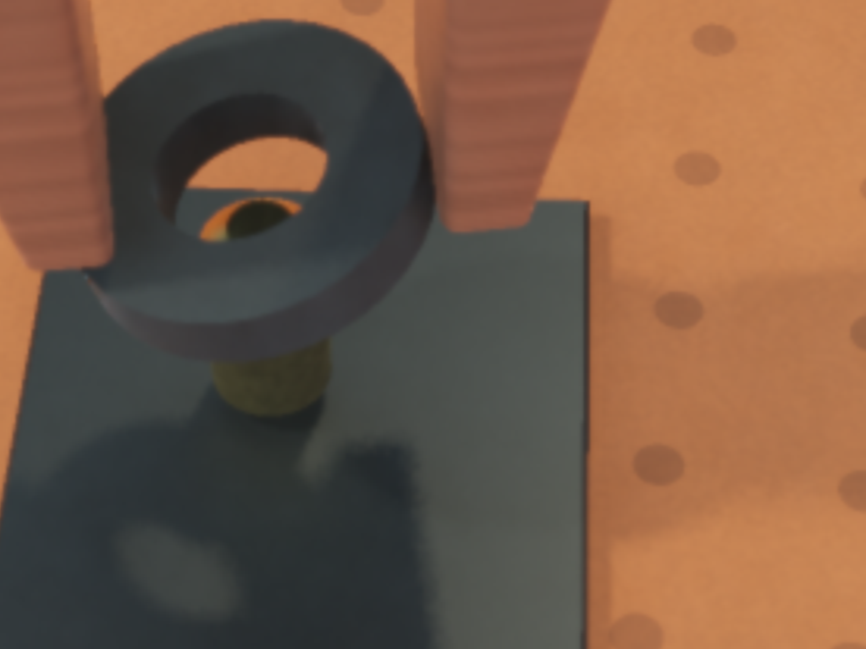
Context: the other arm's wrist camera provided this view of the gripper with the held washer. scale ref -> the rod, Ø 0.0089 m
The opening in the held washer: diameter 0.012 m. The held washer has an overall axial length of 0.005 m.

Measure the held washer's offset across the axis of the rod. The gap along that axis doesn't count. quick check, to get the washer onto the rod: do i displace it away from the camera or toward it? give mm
away from the camera, 1.3 mm
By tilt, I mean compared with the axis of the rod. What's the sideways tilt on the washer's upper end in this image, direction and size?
Left, 13°
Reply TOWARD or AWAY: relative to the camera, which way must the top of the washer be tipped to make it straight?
AWAY
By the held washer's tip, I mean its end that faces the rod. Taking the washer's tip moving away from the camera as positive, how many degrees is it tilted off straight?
5°
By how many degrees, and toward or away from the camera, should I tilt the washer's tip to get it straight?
5 degrees, toward the camera.
